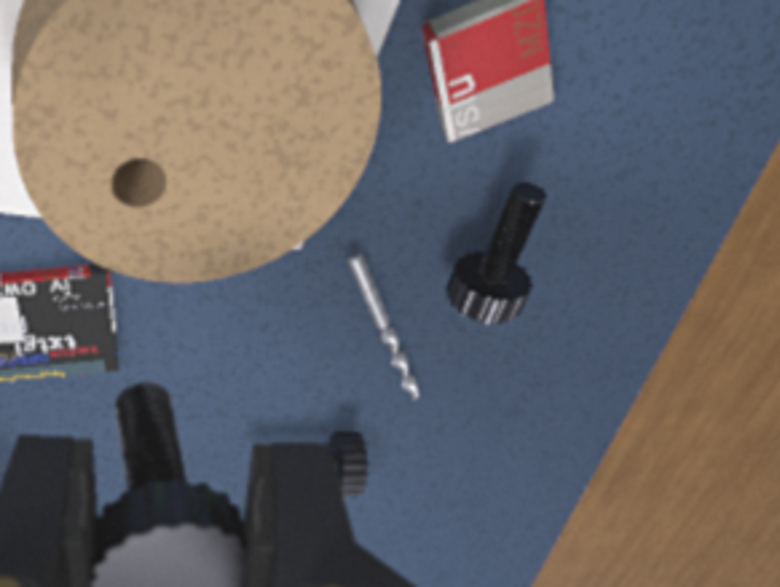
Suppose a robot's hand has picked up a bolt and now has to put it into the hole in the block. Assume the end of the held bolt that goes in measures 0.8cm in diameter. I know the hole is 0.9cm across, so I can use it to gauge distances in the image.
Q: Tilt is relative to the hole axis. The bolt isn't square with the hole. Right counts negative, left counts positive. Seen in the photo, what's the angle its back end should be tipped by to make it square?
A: 2°
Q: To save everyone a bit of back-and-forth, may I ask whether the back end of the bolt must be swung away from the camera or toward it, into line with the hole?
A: Away
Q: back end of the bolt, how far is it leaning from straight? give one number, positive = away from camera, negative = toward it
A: -2°
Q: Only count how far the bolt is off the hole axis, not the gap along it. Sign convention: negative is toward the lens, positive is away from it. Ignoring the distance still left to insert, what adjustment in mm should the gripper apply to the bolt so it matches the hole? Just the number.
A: -6
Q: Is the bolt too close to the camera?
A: No.
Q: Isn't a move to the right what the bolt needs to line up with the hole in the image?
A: Yes
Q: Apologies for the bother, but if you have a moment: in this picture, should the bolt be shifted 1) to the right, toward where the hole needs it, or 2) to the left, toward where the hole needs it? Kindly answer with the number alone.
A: 1
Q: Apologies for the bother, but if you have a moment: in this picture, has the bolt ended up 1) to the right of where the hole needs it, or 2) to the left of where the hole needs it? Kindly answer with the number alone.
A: 2
